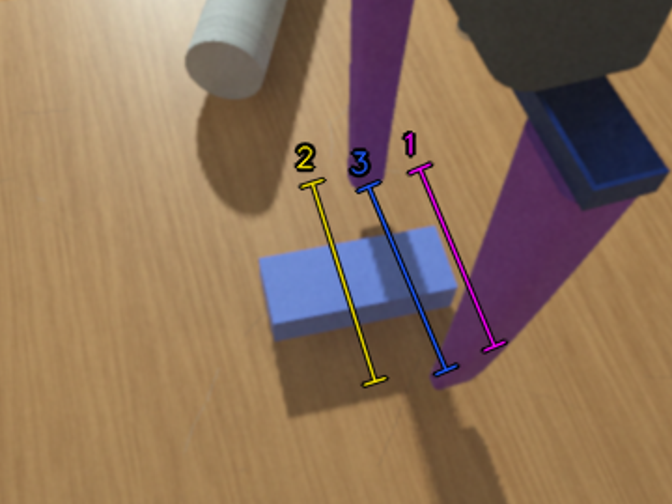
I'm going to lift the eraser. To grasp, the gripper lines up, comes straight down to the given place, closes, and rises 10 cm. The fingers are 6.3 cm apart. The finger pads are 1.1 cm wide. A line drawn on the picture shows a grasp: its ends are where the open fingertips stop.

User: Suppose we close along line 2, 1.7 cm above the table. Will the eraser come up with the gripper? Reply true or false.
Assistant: false
